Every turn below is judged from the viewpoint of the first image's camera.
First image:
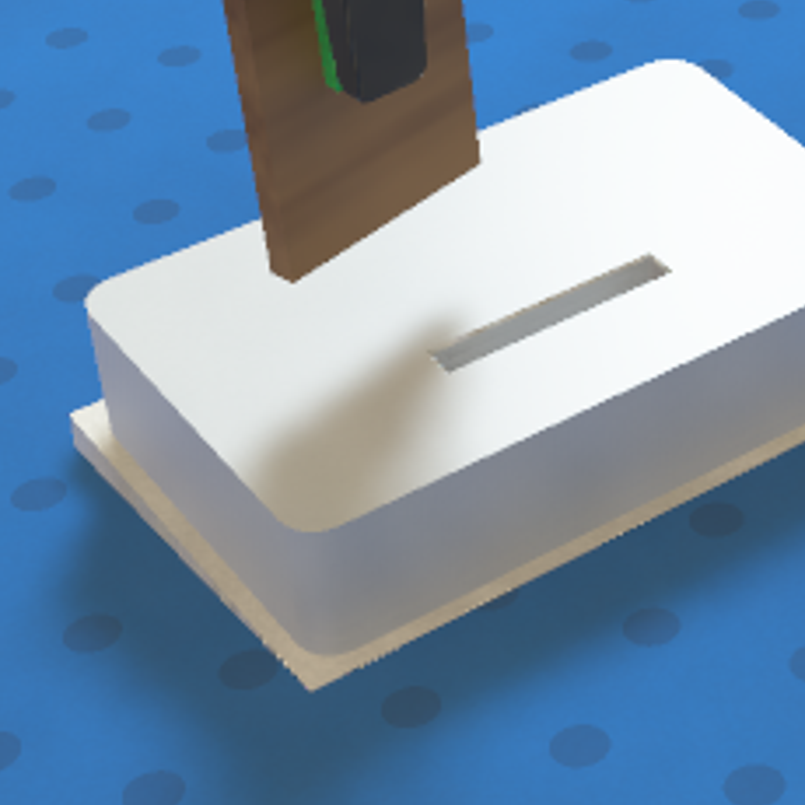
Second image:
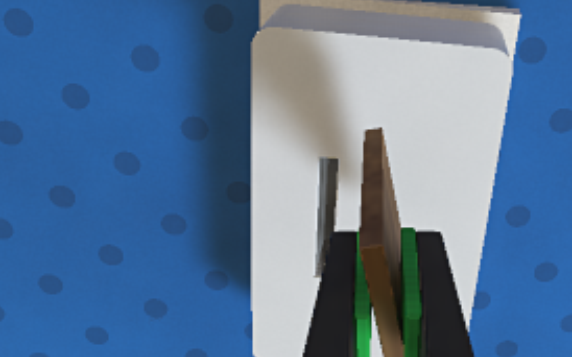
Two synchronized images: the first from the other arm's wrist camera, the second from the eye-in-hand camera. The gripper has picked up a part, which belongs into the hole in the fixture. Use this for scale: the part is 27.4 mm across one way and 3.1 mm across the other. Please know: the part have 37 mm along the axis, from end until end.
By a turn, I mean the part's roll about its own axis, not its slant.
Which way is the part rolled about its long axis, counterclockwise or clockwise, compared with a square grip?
counterclockwise
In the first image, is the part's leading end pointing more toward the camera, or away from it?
away
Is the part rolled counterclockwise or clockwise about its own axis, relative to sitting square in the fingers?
counterclockwise
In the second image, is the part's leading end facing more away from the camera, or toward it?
away
